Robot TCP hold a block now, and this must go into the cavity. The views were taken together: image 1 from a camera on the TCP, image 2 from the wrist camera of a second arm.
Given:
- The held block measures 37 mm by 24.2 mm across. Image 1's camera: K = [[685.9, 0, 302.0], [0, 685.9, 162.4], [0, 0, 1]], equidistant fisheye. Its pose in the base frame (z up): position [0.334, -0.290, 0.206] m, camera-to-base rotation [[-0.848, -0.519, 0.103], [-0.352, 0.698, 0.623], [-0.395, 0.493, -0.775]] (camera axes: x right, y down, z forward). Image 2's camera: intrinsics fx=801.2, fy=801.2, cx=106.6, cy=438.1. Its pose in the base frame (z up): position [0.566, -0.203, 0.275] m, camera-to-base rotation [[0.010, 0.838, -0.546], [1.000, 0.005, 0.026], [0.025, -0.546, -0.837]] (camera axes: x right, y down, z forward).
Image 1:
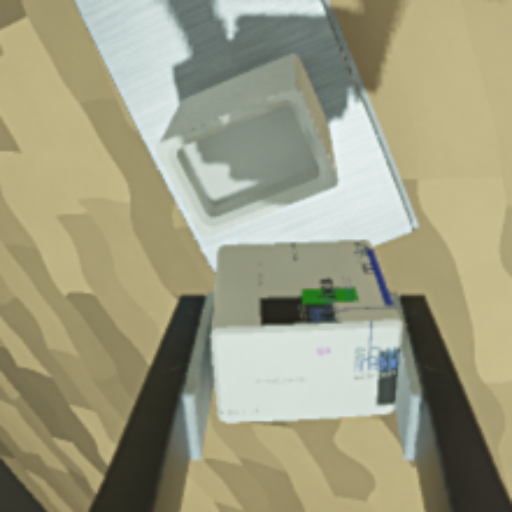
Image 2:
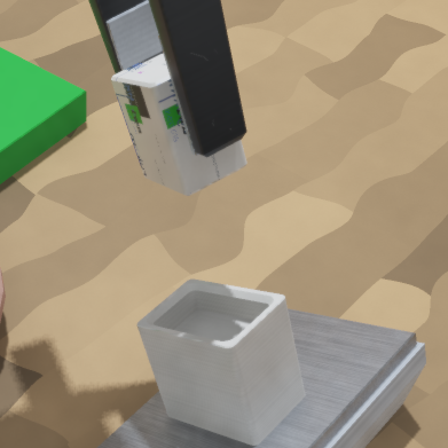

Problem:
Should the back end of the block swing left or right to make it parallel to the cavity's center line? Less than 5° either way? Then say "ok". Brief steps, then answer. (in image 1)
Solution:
Leading end at (295, 284)
30 mm back along its center line: (305, 356)
If it were straight, that would be at (296, 359)
The difference has a component of 8.6 px right
At about 4.84 px/mm, that's 8.6 / 4.84 = 1.8 mm
Its back end leans asin(1.8 / 30) = 3° that way, so its leading end points left
Final answer: ok

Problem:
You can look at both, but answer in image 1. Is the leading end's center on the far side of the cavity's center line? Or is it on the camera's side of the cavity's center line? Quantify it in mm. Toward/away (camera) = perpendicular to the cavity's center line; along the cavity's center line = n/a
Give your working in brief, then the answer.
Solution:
Image 1: leading end at (295, 284), cavity at (247, 166)
Image 2: leading end at (194, 172), cavity at (208, 310)
Let g be the gap along the axis, d the offset away from image 1's camera, and s the offset to the right in image 1
s ≈ 14.5 mm
In image 1 it looks 26.8 mm out along the axis: 0.38 g + 0.92 d - 0.09 s = 26.8
In image 2 it looks 46.8 mm out along the axis: 0.86 g + 0.14 d + 0.48 s = 46.8
Solving: g = 44.3 mm, d = 12.2 mm
Final answer: 12.2 mm to the far side

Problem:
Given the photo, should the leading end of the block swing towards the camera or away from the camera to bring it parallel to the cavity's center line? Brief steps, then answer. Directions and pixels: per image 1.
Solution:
Leading end at (295, 284)
30 mm back along its center line: (305, 356)
If it were straight, that would be at (296, 359)
The difference has a component of 3.2 px towards the camera
At about 3.78 px/mm, that's 3.2 / 3.78 = 0.8 mm
Its back end leans asin(0.8 / 30) = 2° that way, so its leading end points away from the camera
Final answer: Towards

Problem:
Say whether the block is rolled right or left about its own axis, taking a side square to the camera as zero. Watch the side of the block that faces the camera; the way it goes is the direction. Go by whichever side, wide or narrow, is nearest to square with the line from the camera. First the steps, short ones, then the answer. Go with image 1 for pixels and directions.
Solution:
Across its leading end, its midline runs from (223, 286) to (366, 280)
Square to the camera, that would run from (223, 293) to (366, 274)
So it's rolled about 6° right
Final answer: Right

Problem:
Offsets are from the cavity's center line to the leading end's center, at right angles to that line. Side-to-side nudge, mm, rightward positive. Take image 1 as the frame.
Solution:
-14.5 mm

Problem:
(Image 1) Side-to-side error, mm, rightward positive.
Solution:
14.5 mm

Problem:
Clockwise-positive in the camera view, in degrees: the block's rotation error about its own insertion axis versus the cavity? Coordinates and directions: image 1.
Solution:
23°

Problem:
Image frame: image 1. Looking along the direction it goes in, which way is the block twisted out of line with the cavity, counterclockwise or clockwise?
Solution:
It's twisted 23° clockwise out of line.
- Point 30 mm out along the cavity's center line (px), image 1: (241, 210)
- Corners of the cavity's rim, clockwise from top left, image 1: (172, 153), (290, 104), (323, 178), (208, 223)
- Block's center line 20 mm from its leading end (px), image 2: (176, 116)
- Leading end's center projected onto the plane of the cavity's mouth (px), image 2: (222, 281)
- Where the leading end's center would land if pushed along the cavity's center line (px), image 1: (294, 207)

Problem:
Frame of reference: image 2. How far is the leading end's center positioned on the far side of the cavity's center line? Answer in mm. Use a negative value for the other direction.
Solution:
17.5
